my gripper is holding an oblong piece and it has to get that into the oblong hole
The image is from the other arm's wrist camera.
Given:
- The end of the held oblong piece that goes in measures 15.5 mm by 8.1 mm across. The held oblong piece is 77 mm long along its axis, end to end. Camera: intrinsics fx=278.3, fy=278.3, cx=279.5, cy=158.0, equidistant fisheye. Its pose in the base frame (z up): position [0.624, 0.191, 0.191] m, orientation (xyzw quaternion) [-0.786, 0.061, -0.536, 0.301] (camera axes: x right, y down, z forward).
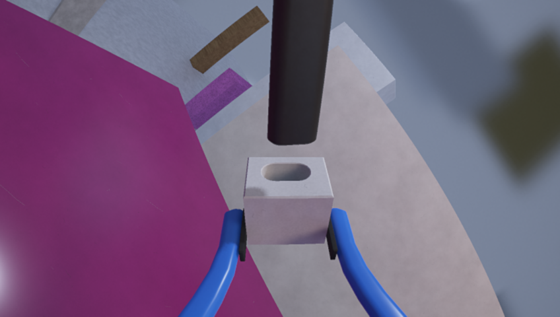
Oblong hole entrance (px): [286, 171]
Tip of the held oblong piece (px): [291, 139]
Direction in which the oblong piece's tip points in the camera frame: [-0.06, 0.82, 0.57]

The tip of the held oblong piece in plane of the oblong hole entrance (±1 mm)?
No
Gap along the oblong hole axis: 16 mm
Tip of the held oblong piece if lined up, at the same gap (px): [287, 132]
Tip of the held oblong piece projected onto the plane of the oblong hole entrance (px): [289, 179]
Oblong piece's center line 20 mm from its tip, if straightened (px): [294, 78]

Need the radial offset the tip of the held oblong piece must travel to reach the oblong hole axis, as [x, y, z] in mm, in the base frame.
[2.1, 4.1, -0.5]

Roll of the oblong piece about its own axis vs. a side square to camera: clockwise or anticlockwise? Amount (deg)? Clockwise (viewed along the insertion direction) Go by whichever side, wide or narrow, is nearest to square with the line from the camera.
Anticlockwise, 15°

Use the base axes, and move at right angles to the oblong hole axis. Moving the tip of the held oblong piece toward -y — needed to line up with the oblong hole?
No

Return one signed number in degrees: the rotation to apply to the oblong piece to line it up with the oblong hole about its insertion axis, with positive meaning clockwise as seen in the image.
9

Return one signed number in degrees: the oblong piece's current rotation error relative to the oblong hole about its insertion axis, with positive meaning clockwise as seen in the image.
-9

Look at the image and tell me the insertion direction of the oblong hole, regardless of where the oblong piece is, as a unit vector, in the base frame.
[0.69, -0.42, -0.59]

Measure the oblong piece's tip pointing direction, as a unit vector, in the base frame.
[0.67, -0.41, -0.63]

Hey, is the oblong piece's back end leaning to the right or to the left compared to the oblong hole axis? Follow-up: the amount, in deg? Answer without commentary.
Right, 2°

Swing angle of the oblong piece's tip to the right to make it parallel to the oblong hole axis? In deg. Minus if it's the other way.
2

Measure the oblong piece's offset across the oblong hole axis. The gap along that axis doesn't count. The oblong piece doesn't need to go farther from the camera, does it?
Yes, it does.

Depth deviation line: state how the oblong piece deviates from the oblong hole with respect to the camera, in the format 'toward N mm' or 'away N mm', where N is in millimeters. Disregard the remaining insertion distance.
toward 4 mm
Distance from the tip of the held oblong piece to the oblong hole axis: 5 mm
